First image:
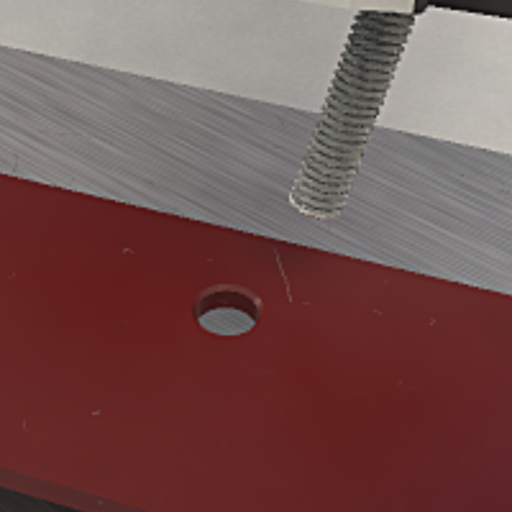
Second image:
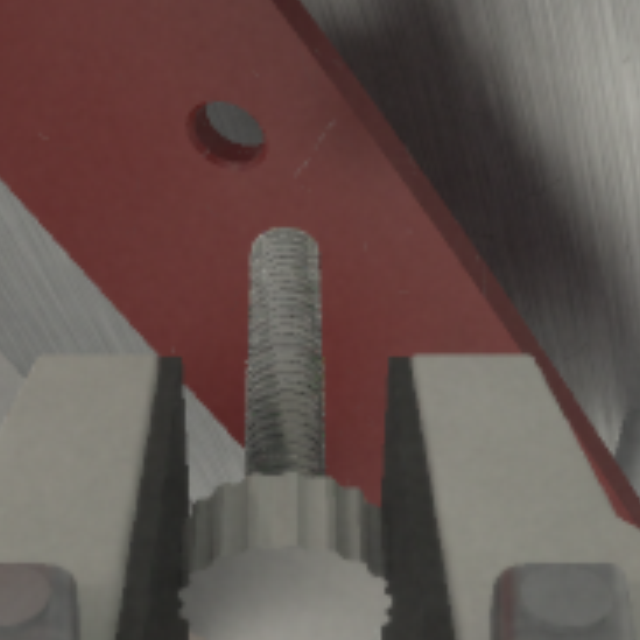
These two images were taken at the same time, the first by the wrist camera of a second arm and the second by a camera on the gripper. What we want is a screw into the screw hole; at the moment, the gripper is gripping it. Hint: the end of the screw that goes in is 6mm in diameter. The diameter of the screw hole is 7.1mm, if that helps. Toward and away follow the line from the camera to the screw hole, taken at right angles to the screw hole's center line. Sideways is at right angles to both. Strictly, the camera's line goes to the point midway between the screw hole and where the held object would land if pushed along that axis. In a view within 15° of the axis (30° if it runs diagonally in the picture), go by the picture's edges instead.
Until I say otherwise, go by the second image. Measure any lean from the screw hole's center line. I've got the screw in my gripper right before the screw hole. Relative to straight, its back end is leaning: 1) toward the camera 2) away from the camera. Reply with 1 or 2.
1

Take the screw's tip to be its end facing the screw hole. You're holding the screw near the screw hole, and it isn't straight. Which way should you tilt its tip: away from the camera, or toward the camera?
toward

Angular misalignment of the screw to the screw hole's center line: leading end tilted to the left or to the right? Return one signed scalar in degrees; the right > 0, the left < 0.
-17.5
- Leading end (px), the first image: [314, 207]
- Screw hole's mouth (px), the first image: [227, 309]
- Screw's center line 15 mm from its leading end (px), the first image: [362, 79]
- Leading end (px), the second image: [285, 252]
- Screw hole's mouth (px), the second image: [226, 136]
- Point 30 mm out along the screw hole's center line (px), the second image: [78, 368]
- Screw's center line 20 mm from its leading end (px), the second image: [285, 431]
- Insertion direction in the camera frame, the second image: [0.35, -0.74, 0.57]
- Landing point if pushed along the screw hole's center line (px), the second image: [328, 171]
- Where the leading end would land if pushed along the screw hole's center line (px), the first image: [305, 282]
